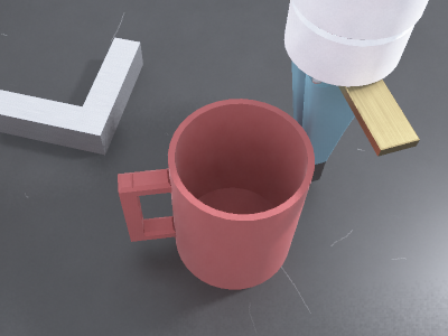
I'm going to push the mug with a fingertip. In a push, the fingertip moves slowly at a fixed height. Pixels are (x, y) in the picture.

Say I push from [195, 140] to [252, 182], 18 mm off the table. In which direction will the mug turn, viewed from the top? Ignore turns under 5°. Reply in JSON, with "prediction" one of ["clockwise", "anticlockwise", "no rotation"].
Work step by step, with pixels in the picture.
In the picture, it goes mostly right.
The center of mass is at [225, 206]. Projected to the push's height, it's at [224, 223].
The push's line passes above the center of mass.
Pushing right, above the center of mass, turns it clockwise.
Answer: {"prediction": "clockwise"}
